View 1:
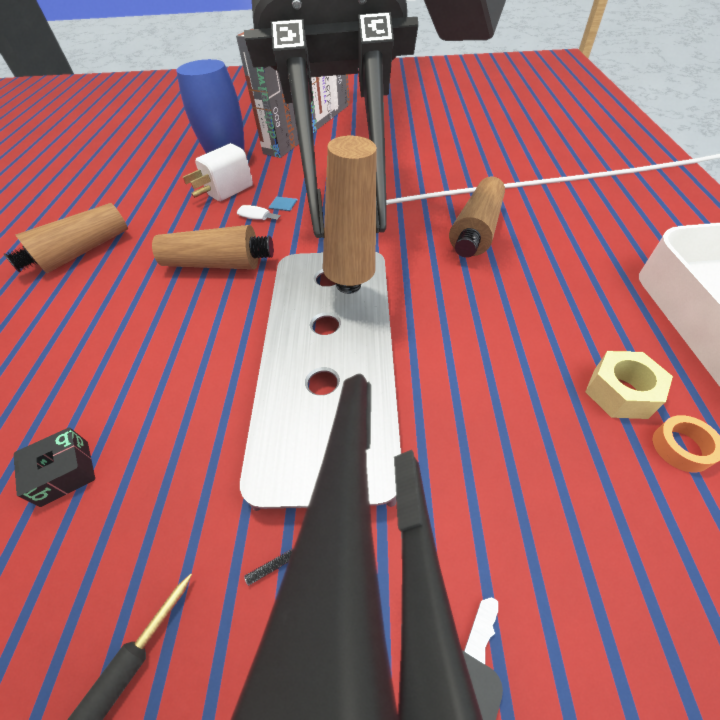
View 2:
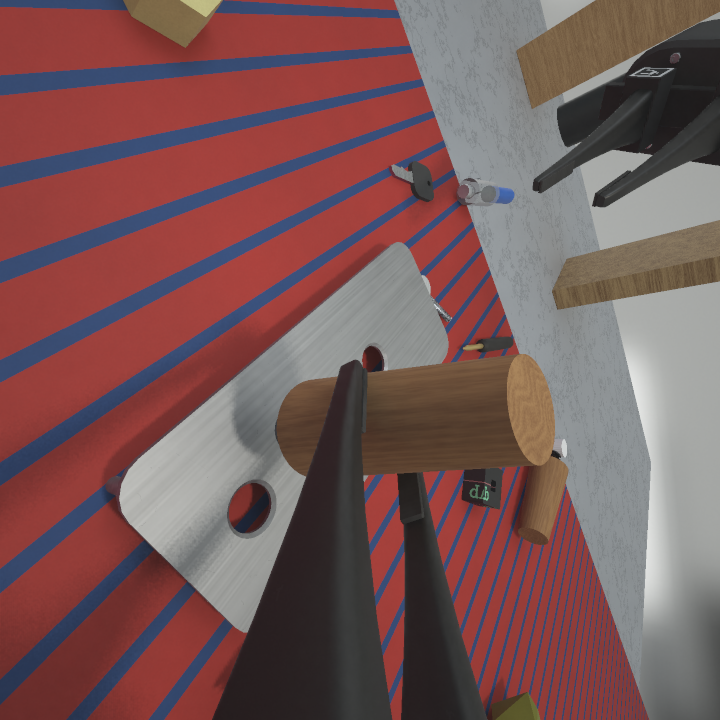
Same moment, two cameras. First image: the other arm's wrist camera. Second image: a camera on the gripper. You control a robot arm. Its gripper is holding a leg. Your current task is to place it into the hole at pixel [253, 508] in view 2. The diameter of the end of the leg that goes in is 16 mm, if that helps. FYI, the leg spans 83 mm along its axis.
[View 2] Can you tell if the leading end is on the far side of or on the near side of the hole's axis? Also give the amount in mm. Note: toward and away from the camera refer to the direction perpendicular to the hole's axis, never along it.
far side, 1.7 mm
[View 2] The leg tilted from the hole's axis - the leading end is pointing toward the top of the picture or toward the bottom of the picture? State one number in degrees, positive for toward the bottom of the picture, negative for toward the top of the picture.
3.5
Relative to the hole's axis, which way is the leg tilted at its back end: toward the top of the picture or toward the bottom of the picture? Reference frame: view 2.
up
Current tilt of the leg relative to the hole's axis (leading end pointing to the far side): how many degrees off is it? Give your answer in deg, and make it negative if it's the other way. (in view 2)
3.5
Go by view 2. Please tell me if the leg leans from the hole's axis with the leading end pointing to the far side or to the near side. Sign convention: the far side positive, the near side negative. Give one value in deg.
3.5
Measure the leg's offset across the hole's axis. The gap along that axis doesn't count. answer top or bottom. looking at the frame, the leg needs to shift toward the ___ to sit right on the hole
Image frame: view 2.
bottom
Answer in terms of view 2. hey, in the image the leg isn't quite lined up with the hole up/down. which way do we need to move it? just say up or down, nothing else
down
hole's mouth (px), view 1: [327, 277]
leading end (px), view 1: [348, 285]
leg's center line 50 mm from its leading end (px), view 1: [350, 212]
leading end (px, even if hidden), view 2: [293, 429]
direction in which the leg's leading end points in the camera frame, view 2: [-0.70, 0.18, 0.69]
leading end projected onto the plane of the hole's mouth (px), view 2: [273, 429]
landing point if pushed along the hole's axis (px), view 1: [349, 299]
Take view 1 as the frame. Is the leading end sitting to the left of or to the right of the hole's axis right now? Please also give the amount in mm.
right, 12.8 mm
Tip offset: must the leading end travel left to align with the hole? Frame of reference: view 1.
yes
